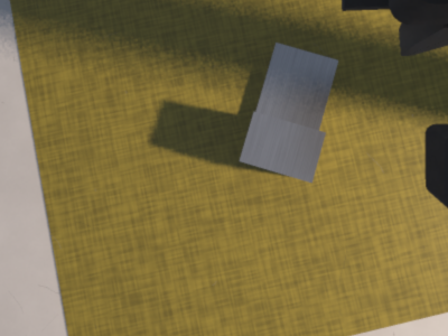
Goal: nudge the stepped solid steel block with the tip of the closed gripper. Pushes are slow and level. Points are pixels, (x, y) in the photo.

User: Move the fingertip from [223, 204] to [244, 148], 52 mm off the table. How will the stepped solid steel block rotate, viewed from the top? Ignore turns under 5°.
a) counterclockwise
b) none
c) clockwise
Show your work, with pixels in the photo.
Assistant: In the photo, it goes mostly up.
The center of mass is at [284, 132].
The push's line passes left of the center of mass.
Pushing up, left of the center of mass, turns it clockwise.
Answer: c
